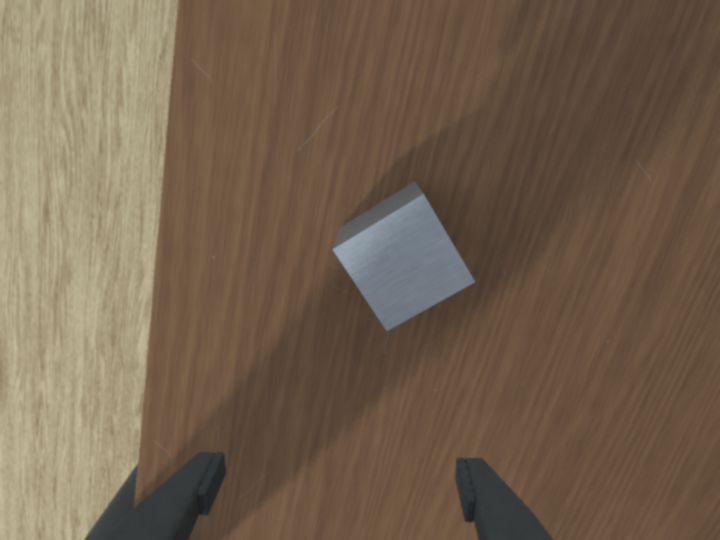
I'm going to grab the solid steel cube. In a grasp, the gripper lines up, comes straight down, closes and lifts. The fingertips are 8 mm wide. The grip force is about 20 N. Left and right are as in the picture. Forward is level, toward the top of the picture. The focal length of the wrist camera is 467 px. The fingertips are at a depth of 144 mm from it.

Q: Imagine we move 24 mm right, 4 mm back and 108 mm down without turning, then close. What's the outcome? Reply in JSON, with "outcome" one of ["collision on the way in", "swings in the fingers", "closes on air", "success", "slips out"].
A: {"outcome": "closes on air"}
